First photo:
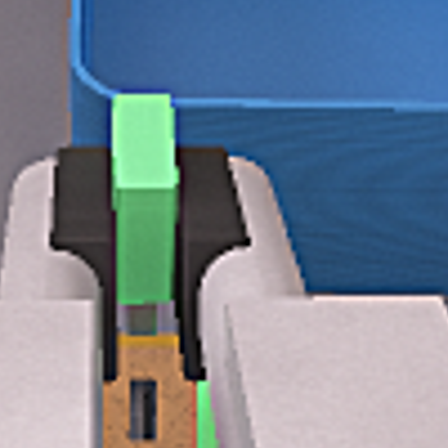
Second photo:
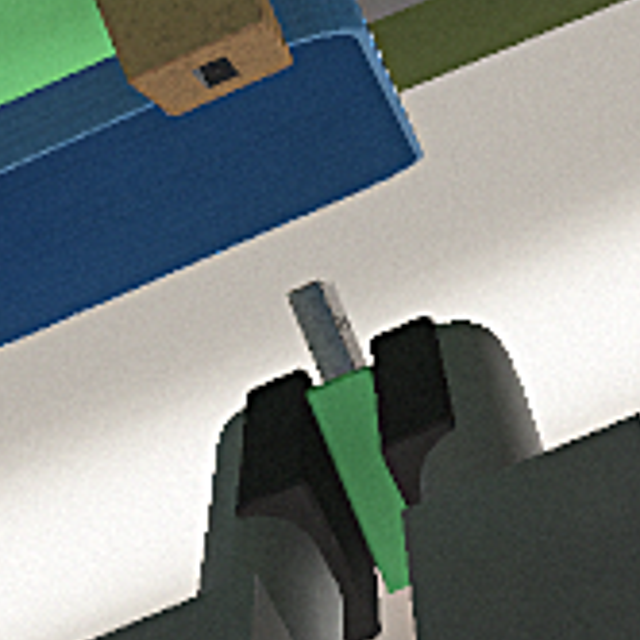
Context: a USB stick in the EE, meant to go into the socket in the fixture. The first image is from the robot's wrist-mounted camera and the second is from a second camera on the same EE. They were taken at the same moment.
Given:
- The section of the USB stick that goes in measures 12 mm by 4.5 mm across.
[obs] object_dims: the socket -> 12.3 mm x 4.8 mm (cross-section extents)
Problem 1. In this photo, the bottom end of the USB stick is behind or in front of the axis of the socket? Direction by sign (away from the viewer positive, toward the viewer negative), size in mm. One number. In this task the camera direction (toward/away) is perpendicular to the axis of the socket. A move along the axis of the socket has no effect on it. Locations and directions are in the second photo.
-1.0
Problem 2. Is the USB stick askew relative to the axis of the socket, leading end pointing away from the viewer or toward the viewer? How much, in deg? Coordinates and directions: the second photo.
0°
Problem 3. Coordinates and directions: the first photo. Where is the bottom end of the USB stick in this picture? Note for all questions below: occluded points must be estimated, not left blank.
(141, 304)
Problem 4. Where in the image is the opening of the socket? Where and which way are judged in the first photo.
(143, 409)
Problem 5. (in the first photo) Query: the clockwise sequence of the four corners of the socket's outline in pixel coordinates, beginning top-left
(129, 378), (157, 379), (156, 442), (128, 441)
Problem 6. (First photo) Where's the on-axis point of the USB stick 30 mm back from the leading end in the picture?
(143, 176)
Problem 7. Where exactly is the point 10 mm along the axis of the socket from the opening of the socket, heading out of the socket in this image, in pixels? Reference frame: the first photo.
(143, 376)
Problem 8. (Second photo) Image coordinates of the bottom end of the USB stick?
(310, 288)
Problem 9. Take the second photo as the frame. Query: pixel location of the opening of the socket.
(216, 72)
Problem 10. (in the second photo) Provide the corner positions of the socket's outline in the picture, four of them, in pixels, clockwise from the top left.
(189, 71), (224, 55), (241, 74), (208, 89)
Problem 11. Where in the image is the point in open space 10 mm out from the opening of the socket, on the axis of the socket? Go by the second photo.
(244, 142)
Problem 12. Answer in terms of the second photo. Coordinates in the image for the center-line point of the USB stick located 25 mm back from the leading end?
(387, 474)
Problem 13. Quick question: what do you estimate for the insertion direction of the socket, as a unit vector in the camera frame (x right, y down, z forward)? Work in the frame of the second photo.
[-0.38, -0.91, 0.17]
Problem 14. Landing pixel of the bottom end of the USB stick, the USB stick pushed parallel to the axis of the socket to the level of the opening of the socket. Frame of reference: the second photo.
(219, 69)
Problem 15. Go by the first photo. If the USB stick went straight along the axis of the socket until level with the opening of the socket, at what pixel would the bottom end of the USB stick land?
(139, 414)
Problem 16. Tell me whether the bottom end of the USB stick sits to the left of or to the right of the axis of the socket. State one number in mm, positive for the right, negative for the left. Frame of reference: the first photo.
-0.7
